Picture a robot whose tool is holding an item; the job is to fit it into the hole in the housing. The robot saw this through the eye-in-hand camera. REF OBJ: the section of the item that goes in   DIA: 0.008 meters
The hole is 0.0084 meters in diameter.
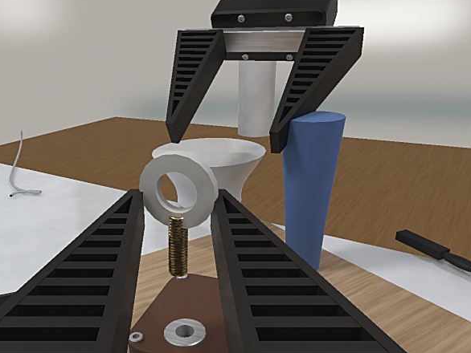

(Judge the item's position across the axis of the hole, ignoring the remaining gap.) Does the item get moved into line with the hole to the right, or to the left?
right

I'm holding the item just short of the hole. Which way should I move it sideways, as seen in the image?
Right.

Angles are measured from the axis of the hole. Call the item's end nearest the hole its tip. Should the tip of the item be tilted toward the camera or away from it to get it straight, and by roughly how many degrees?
Toward the camera, 3°

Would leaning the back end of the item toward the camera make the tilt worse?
Yes

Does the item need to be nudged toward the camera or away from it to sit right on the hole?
Toward it

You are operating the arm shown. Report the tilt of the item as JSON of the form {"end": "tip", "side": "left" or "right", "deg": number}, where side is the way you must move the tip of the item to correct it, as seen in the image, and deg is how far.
{"end": "tip", "side": "right", "deg": 3}

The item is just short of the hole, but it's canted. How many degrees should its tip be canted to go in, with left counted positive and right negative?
-3°

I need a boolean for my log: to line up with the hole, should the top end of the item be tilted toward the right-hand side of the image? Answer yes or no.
no
